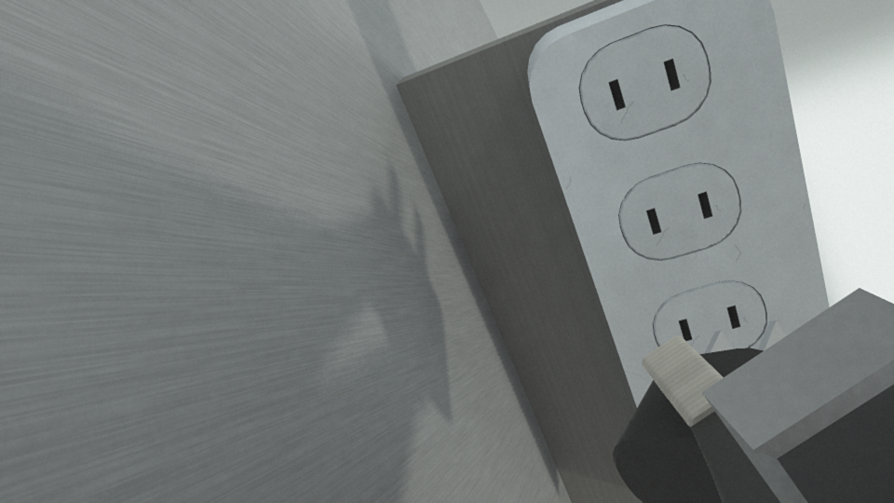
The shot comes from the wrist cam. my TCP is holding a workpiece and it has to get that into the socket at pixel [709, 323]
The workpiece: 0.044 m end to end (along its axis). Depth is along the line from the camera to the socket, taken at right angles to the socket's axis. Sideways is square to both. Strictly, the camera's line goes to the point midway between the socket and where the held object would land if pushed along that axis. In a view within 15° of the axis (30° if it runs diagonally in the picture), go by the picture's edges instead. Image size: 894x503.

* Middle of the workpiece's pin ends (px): [751, 336]
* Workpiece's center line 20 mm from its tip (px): [725, 395]
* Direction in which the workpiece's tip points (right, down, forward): [0.57, -0.51, 0.64]
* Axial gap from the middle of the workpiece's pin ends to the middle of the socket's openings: 26.1 mm
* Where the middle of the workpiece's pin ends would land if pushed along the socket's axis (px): [717, 282]

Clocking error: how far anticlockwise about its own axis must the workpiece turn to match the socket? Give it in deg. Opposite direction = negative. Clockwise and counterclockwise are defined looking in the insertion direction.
-16

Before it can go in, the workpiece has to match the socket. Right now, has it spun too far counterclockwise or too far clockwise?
counterclockwise

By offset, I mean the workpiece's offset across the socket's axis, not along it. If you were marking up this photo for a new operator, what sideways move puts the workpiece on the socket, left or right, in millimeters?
Left, 7.0 mm

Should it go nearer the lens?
No

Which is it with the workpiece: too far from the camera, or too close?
Too close to the camera, 10.3 mm.
